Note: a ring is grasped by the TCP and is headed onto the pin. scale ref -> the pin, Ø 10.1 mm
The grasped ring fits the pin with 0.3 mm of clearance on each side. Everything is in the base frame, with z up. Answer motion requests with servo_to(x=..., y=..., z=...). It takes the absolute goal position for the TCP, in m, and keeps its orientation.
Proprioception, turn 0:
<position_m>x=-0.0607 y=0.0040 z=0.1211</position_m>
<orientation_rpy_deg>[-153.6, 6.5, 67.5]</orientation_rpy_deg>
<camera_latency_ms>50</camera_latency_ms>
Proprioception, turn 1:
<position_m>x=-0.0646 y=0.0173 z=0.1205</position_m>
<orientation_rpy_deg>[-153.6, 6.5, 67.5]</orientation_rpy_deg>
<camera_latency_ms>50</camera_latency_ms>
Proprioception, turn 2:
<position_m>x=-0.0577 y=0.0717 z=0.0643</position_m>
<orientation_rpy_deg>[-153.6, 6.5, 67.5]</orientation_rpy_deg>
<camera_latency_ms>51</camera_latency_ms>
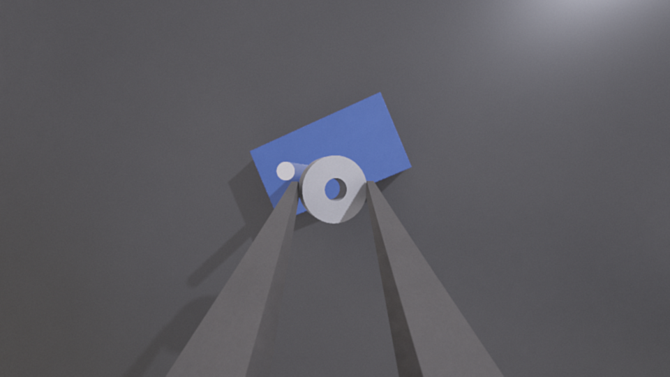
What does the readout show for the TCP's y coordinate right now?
0.0717 m
